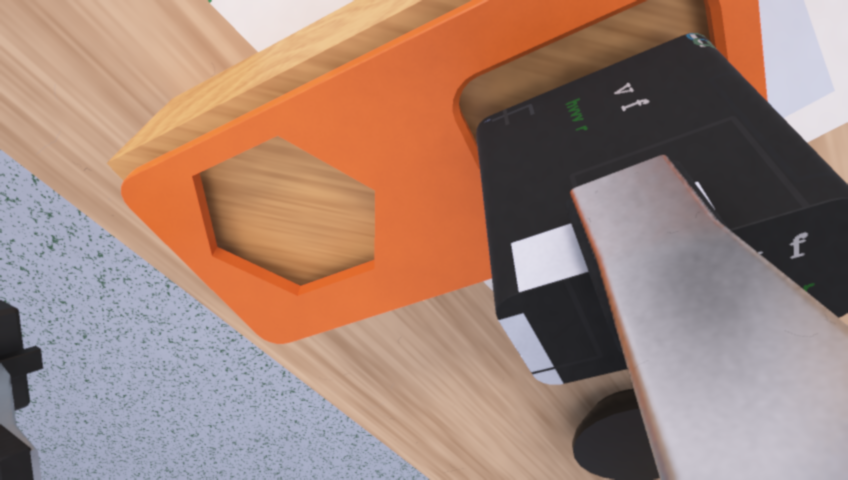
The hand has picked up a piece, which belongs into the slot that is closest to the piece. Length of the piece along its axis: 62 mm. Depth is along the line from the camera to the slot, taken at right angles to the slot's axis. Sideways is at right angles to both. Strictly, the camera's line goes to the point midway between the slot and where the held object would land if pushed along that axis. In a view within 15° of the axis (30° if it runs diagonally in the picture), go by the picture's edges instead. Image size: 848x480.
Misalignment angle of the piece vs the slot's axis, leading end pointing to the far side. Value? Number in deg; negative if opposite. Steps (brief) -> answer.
If it were straight, the piece would be seen about 30° from end-on
It's seen about 35° from end-on
Its rear end leans 35 - 30 = 5° to the far side, so its leading end points to the near side
=> -5

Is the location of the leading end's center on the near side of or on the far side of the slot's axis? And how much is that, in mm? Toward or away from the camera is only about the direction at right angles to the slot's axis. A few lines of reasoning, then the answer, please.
Leading end at [595, 128], slot at [588, 104]
Gap along the axis ≈ 5.2 mm
Pushed straight in, it lands at [591, 120]
Its miss has a component of 15.1 px to the far side
Scale that way ≈ 3.22 px/mm
Offset = 15.1 / 3.22 = 4.7 mm
=> far side, 4.7 mm

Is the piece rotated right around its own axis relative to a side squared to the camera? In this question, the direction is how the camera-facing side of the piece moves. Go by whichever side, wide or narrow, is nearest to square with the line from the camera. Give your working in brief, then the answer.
Across its leading end, its midline runs from [491, 168] to [714, 83]
Square to the camera, that would run from [495, 174] to [712, 74]
So it's rolled about 5° right
=> yes

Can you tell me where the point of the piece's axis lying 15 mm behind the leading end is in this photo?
[609, 160]

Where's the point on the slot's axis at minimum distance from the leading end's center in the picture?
[592, 112]

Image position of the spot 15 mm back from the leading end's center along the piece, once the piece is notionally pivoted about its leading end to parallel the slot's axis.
[608, 156]
